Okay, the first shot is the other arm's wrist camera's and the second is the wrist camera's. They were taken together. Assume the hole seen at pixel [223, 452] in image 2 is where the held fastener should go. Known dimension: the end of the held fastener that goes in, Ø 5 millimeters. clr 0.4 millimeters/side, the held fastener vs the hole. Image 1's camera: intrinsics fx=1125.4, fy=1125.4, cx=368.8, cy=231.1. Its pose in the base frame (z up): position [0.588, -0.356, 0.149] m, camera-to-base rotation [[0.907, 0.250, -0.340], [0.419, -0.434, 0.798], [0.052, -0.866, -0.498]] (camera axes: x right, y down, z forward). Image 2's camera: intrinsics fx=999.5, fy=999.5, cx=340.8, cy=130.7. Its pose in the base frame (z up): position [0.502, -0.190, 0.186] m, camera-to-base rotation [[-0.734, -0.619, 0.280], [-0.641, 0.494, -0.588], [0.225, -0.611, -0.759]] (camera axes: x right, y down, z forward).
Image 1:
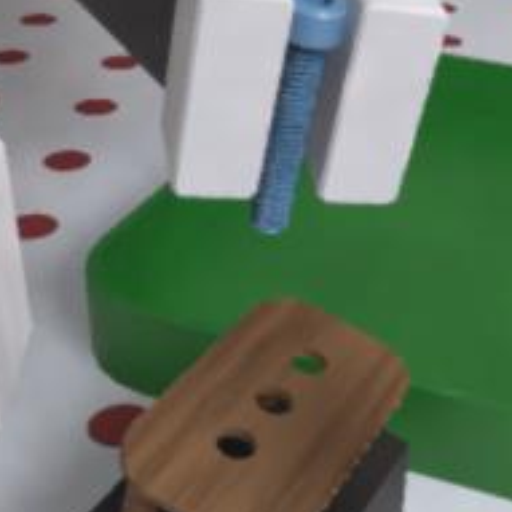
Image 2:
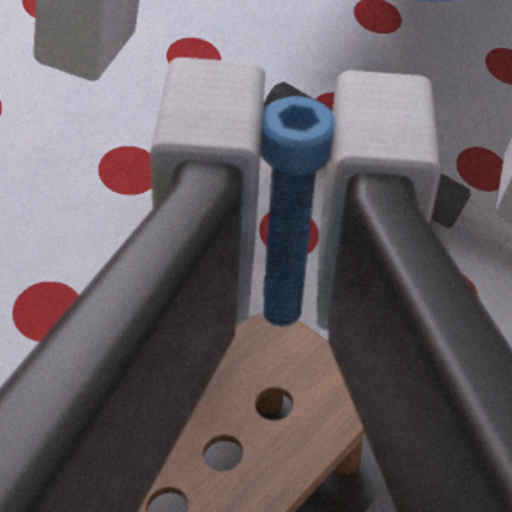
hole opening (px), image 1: (274, 399)
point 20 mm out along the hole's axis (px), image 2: (216, 371)
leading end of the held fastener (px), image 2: (281, 311)
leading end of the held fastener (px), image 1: (268, 221)
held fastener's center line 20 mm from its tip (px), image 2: (291, 198)
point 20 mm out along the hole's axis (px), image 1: (307, 298)
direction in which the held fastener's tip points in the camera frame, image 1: [-0.22, 0.78, 0.59]
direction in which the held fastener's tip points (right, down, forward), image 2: [-0.09, 0.74, 0.66]
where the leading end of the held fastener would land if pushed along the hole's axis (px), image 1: (217, 399)
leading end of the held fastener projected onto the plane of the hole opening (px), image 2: (282, 452)
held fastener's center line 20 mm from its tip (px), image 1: (297, 87)
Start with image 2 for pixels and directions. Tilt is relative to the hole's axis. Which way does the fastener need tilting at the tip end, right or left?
Right
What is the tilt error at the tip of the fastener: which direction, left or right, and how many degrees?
Left, 3.3°
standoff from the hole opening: 32.7 mm
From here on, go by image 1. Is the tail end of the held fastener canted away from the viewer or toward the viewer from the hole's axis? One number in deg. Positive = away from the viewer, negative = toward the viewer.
-1.3
